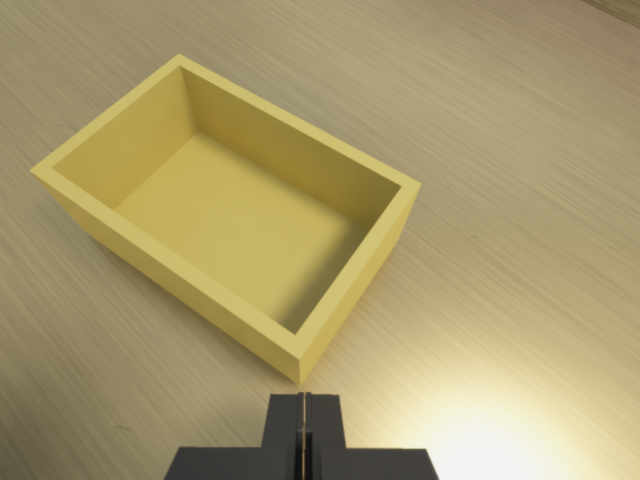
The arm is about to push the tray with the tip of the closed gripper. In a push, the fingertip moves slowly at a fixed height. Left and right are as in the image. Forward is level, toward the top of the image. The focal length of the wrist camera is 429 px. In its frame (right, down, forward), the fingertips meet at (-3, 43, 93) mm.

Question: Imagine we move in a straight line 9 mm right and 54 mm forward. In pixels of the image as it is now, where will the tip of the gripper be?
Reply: (338, 223)

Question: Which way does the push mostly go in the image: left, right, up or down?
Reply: up

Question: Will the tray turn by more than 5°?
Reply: Yes

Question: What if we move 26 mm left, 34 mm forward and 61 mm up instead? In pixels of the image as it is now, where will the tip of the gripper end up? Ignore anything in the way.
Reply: (102, 115)
